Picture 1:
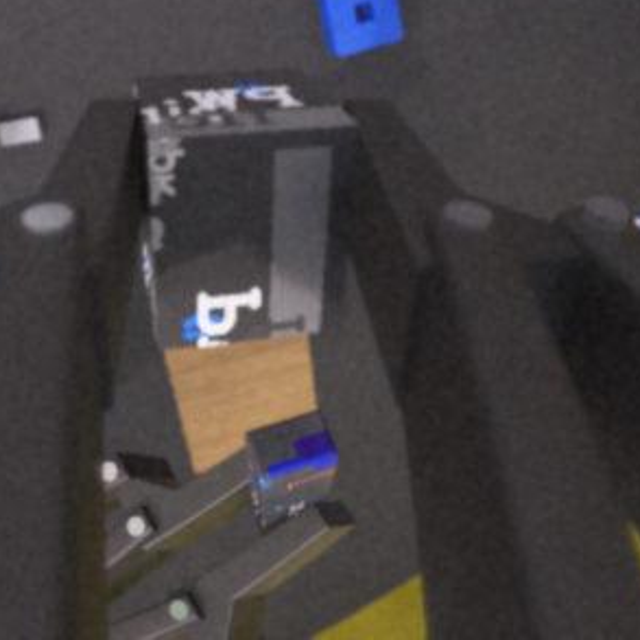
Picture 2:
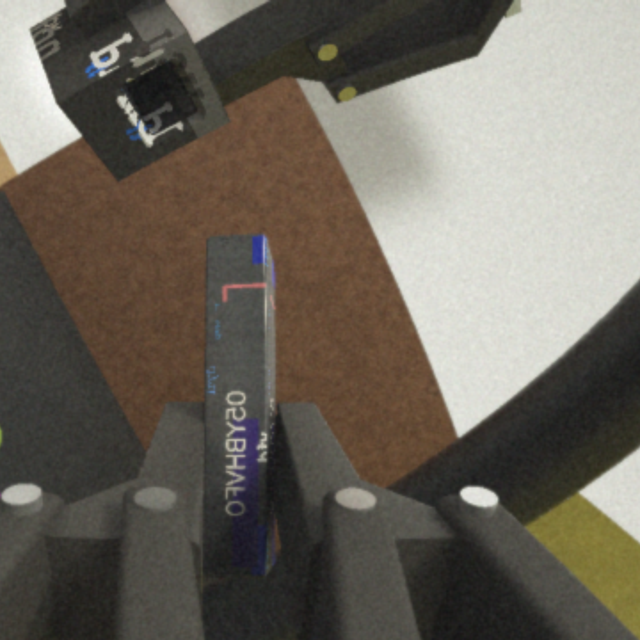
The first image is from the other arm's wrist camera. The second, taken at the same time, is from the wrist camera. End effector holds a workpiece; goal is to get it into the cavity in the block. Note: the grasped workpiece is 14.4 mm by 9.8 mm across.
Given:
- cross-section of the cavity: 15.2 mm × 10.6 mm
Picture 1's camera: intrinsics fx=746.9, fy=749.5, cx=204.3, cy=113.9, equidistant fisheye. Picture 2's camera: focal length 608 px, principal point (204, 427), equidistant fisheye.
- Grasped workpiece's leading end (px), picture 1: (290, 443)
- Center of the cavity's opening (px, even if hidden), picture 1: (235, 302)
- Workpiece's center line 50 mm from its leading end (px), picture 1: (287, 511)
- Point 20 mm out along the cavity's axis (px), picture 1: (233, 402)
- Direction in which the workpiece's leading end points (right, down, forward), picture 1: [-0.08, -0.70, -0.71]
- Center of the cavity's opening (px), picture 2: (163, 103)
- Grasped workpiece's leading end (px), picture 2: (241, 249)
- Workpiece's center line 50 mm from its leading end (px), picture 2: (240, 547)
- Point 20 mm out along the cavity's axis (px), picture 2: (199, 169)
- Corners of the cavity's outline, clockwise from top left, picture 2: (121, 91), (173, 62), (201, 115), (153, 140)
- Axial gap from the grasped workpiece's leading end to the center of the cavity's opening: 31.6 mm
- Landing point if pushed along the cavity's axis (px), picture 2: (181, 136)
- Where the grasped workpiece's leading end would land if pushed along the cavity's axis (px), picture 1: (301, 294)
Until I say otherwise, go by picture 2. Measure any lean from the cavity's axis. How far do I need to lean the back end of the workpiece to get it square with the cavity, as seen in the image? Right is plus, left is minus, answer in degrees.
25°
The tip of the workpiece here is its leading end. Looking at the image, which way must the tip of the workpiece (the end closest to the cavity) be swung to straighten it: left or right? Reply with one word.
left
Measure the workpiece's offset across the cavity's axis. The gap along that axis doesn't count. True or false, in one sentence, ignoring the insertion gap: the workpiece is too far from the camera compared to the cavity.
True, it is too far from the camera.
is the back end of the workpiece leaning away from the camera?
yes
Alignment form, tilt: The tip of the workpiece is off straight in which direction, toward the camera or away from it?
The tip is off straight by 10° toward the camera.
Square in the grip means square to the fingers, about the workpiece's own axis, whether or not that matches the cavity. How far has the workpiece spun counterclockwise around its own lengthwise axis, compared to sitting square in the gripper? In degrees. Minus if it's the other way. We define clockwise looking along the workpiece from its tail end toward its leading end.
11
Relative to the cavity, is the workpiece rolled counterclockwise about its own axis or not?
No
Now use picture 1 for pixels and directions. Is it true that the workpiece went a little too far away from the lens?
Yes
